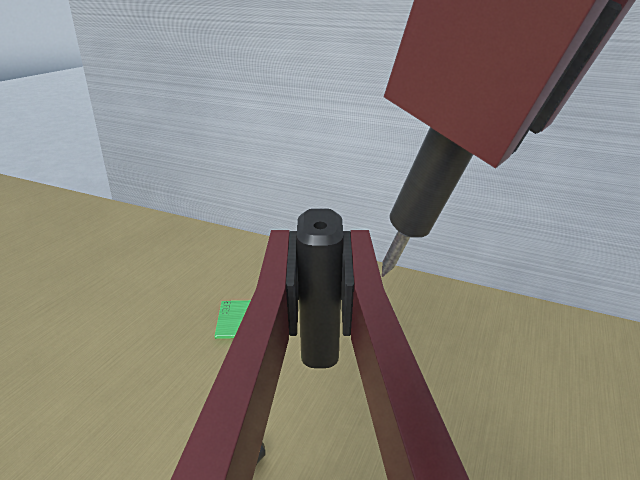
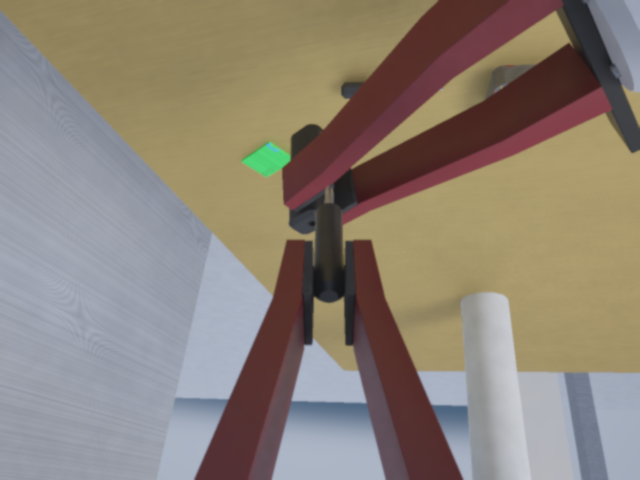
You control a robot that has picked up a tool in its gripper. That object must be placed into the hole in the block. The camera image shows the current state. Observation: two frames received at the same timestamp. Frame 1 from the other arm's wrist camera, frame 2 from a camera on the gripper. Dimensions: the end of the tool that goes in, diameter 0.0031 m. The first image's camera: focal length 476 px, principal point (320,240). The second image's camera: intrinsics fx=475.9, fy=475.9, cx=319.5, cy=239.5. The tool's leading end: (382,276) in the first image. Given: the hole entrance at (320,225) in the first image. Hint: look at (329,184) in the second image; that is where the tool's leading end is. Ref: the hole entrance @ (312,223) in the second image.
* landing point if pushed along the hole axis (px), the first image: (382,276)
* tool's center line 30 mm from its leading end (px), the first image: (431,181)
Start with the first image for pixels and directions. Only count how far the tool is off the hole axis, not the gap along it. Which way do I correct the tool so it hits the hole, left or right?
left
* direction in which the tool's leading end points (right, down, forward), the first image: [-0.23, 0.68, 0.70]
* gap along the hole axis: 0.2 mm
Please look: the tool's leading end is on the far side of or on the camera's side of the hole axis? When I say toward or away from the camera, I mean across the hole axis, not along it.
camera's side
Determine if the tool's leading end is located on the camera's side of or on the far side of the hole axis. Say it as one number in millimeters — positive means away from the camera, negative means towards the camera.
-20.7
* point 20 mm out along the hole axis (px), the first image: (320,160)
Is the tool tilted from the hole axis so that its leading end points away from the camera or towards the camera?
away
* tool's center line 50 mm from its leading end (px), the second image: (328,276)
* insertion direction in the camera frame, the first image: [0.00, 0.81, 0.59]
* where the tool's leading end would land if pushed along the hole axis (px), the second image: (329,183)
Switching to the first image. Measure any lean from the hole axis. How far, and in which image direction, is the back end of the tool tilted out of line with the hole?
14° to the right
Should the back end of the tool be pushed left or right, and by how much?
Left, 14°
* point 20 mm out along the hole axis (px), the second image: (312,264)
